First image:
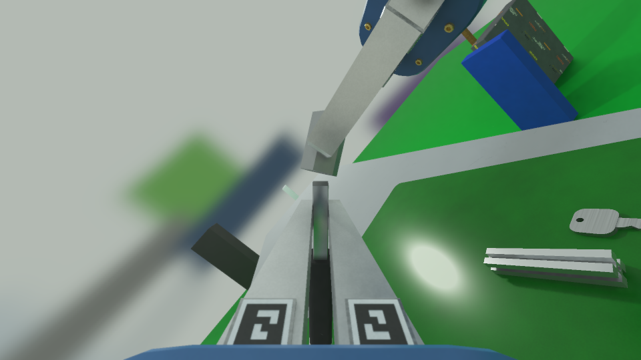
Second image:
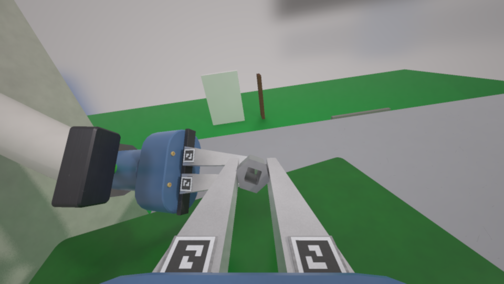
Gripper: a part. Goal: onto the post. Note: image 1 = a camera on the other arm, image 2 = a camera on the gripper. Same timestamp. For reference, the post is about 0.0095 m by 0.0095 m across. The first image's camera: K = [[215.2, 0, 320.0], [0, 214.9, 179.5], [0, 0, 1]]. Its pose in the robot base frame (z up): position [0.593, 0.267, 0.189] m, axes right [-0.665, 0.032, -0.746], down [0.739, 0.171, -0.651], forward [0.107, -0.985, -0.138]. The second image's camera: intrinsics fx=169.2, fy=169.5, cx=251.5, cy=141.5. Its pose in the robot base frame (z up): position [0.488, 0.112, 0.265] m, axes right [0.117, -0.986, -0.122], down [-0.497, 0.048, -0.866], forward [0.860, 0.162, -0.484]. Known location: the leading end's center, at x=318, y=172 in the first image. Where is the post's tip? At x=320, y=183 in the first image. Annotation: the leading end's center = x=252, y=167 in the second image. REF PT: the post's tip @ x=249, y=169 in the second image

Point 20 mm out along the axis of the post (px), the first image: x=320, y=150
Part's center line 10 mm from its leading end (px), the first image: x=322, y=156
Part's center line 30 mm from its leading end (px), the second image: x=252, y=174
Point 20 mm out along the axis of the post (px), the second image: x=241, y=167
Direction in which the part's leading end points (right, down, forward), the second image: [0.00, -0.01, 1.00]
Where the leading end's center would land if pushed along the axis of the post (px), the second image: x=254, y=167
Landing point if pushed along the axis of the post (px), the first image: x=318, y=180
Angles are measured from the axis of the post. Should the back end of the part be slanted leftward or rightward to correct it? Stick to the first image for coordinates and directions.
It should be slanted leftward.
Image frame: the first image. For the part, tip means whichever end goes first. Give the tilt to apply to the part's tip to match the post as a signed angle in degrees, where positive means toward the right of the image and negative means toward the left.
+12.7°
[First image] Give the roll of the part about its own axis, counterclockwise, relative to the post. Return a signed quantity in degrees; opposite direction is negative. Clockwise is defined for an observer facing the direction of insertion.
-19.2
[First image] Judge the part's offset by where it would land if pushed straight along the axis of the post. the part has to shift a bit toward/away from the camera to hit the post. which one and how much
toward, 4.7 mm
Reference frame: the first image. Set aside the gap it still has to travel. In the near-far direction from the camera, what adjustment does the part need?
Move it nearer the camera.
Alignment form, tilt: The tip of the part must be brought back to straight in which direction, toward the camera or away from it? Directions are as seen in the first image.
The tip must be brought back 17.2° away from the camera.
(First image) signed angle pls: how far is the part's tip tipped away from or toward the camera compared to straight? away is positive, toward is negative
-17.2°
